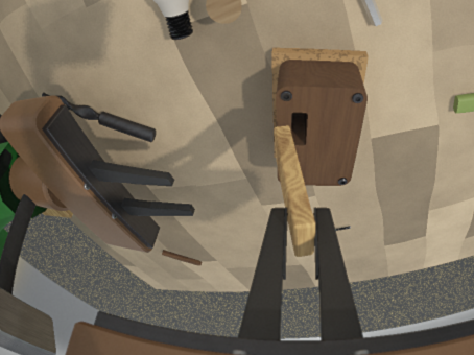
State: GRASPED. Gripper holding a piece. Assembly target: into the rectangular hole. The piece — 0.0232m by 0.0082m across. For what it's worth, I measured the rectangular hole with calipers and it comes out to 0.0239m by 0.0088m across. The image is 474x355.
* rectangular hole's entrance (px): (299, 129)
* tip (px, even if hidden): (282, 142)
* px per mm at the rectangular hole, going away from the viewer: 1.4
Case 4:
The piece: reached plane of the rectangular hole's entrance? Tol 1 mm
no
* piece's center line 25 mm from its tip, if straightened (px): (280, 178)
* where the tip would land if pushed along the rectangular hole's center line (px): (283, 130)
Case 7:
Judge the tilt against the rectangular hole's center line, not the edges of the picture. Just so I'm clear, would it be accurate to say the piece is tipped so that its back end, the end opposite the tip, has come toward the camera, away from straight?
Yes
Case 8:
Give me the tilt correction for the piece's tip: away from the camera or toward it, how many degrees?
Toward the camera, 3°
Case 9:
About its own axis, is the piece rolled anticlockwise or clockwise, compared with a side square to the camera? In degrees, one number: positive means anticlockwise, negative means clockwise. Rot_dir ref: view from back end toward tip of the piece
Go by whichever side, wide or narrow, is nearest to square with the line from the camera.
-7
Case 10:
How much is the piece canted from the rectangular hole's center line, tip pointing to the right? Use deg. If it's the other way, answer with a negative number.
-10
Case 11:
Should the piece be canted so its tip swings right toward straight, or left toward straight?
Right
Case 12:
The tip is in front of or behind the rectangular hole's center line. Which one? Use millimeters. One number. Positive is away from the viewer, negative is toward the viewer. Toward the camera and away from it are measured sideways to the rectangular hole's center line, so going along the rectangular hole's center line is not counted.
0.8
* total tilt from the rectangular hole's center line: 11°
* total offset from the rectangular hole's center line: 8.8 mm
